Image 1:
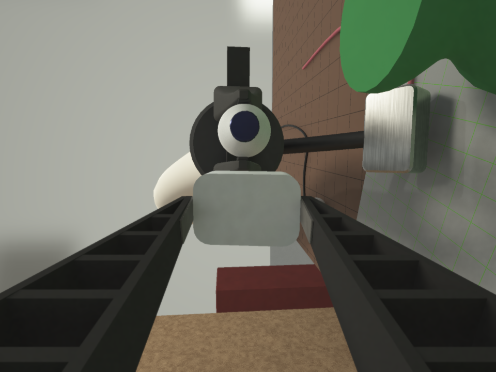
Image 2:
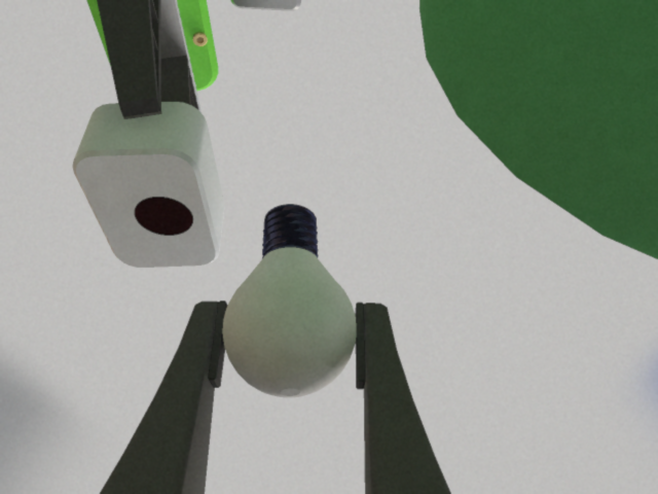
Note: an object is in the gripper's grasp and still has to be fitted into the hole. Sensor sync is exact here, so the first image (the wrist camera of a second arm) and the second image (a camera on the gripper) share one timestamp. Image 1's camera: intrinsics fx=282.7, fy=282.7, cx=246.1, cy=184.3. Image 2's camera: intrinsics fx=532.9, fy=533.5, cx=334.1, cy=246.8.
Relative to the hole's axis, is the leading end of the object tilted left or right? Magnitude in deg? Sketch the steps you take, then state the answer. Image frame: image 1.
Leading end at x=244, y=125
30 mm back along its center line: x=244, y=131
If it were straight, that would be at x=248, y=131
The difference has a component of 3.9 px left
At about 2.02 px/mm, that's 3.9 / 2.02 = 1.9 mm
Its rear end leans asin(1.9 / 30) = 4° that way, so its leading end points right
So: 4° right

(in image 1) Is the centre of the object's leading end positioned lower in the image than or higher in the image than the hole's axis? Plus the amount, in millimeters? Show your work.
Leading end at x=244, y=125, hole at x=248, y=195
Gap along the axis ≈ 0.5 mm
Pushed straight in, it lands at x=244, y=125
Its miss has a component of 70.2 px toward the top of the picture
Scale that way ≈ 2.56 px/mm
Offset = 70.2 / 2.56 = 27.4 mm
So: 27.4 mm higher

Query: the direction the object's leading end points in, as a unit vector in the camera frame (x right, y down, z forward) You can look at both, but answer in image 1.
[0.01, 0.11, -0.99]

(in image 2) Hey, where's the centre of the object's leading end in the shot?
x=290, y=219

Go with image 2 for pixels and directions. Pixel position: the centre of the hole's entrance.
x=164, y=216

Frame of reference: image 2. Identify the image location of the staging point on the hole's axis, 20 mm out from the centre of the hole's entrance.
x=148, y=292

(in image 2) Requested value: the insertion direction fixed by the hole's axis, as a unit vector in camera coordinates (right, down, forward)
[-0.05, -0.77, 0.64]

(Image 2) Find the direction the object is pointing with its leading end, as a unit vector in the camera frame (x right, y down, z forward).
[-0.05, -0.81, 0.59]

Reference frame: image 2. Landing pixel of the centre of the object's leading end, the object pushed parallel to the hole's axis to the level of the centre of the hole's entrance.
x=290, y=218

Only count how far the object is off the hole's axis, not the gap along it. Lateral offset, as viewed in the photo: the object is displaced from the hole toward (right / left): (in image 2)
Right
